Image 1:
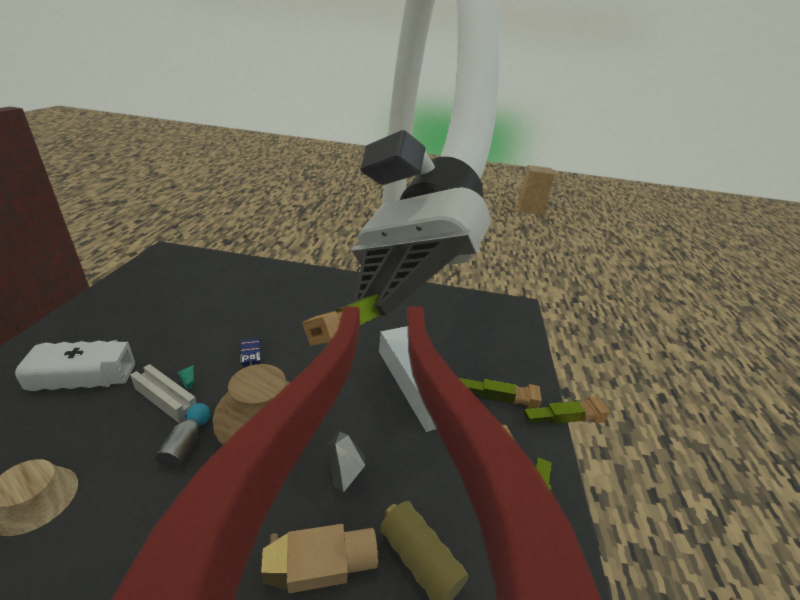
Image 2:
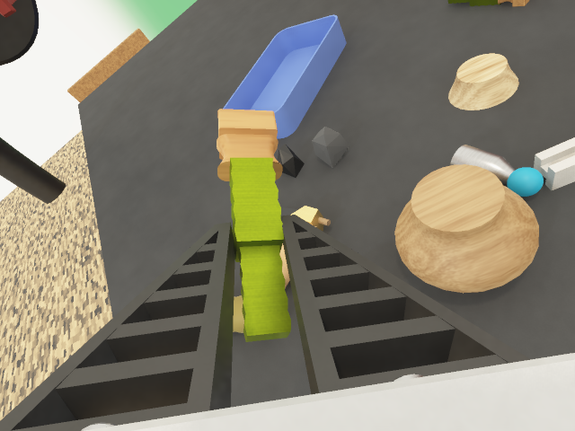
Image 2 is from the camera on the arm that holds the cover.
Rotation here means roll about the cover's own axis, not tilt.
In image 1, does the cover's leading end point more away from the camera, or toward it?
toward
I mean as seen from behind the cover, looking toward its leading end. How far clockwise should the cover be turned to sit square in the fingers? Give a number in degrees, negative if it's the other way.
-10.0
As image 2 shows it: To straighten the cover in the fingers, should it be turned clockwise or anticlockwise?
anticlockwise
